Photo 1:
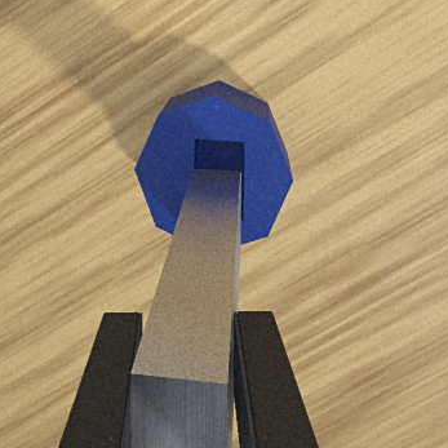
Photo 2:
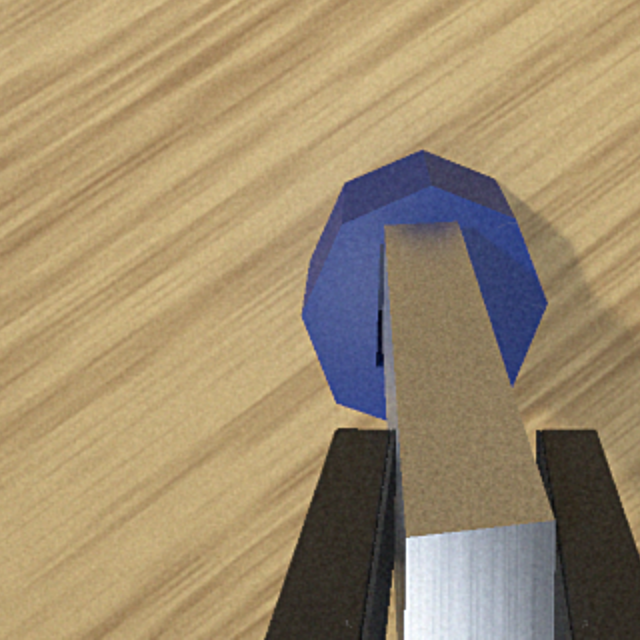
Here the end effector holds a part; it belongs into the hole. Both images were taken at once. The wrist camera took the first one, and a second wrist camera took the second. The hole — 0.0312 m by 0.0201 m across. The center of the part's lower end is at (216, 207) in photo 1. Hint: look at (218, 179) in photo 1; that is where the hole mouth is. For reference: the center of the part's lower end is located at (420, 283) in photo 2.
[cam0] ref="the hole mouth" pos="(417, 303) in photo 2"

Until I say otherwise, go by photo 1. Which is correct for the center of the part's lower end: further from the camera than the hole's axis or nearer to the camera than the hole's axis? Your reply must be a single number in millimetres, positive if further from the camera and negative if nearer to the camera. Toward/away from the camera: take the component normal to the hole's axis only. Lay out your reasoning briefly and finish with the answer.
Photo 1: tip at (216, 207), hole at (218, 179)
Photo 2: tip at (420, 283), hole at (417, 303)
Let g be the gap along the axis, d the offset away from photo 1's camera, and s the offset to the right in photo 1
s ≈ 1.1 mm
In photo 1 it looks 10.0 mm out along the axis: 0.4 g + 0.92 d - 0.01 s = 10.0
In photo 2 it looks -4.3 mm out along the axis: 0.48 g - 0.83 d - 0.28 s = -4.3
Solving: g = 6.0 mm, d = 8.3 mm
So: 8.3
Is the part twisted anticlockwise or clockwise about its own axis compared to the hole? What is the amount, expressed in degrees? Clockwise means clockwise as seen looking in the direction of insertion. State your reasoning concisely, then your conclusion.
Across its tip, its midline runs from (193, 206) to (240, 209)
Matched to the hole, that would run from (193, 205) to (240, 209)
So it's rolled about 1° anticlockwise
So: 1° anticlockwise
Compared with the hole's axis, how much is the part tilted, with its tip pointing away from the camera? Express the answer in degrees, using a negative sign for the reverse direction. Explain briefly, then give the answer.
If it were straight, the part would be seen about 26° from end-on
It's seen about 27° from end-on
Its back end leans 27 - 26 = 1° further from the camera, so its tip points nearer to the camera
So: -1
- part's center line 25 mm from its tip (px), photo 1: (211, 245)
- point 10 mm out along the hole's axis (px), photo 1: (216, 190)
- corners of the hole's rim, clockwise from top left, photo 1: (194, 138), (244, 142), (243, 221), (192, 216)
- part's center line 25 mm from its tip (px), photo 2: (429, 339)
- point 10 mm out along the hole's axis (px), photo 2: (420, 325)
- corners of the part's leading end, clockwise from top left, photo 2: (384, 225), (457, 221), (456, 340), (383, 345)
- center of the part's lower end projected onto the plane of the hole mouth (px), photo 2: (418, 271)
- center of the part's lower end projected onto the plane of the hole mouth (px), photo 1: (218, 200)
